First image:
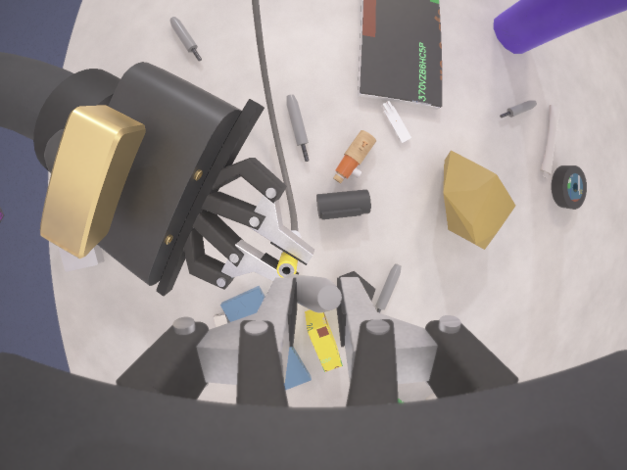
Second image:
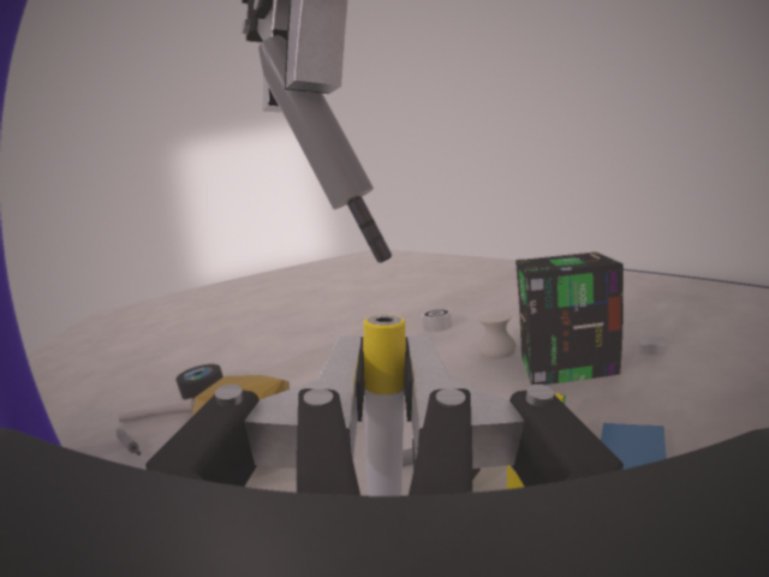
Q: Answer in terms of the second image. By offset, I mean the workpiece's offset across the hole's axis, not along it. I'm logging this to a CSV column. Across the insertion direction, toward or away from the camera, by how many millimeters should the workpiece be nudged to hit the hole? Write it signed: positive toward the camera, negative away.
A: 1

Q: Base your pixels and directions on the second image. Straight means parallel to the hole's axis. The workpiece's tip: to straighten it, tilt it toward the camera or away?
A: Away, by 3°.

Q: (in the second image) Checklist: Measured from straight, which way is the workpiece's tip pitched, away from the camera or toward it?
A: The tip is pitched 3° toward the camera.

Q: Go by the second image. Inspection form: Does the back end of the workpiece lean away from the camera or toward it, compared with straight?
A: The back end leans 3° away from the camera.

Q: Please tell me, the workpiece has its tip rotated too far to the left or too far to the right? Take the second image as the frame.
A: Too far to the right.

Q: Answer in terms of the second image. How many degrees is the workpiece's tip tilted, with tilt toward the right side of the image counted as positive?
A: 27°

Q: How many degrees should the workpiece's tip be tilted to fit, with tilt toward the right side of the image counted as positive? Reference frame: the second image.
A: -27°
